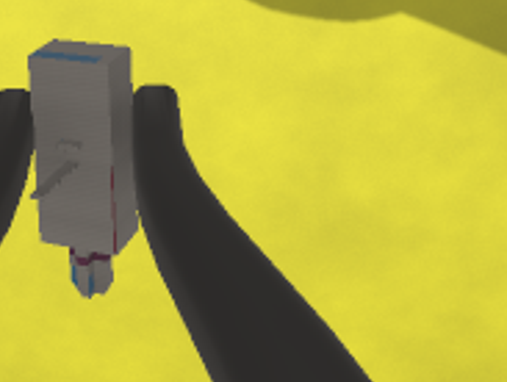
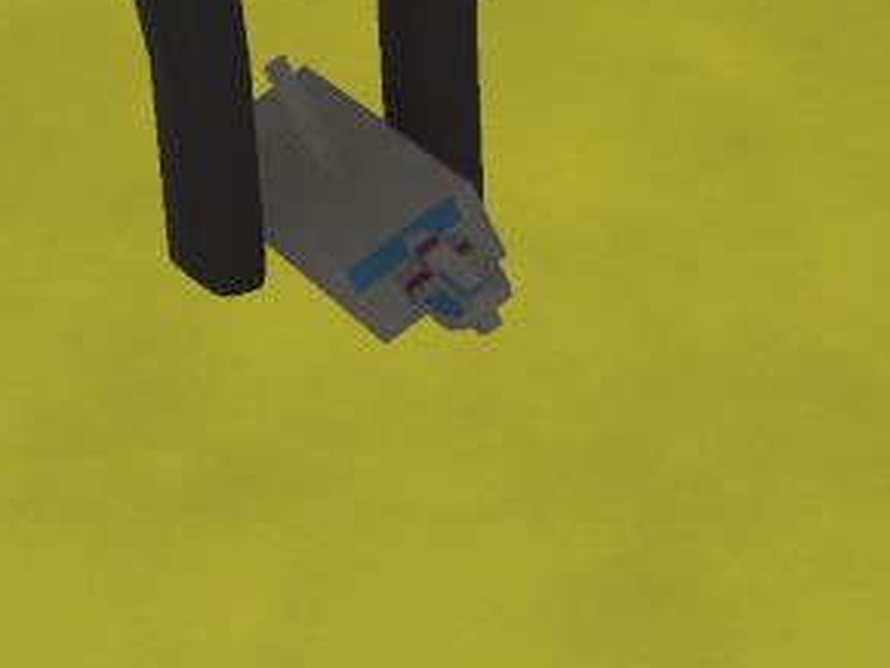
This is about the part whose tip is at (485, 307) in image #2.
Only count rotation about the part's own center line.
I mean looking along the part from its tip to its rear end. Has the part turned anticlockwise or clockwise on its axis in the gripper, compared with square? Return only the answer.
anticlockwise
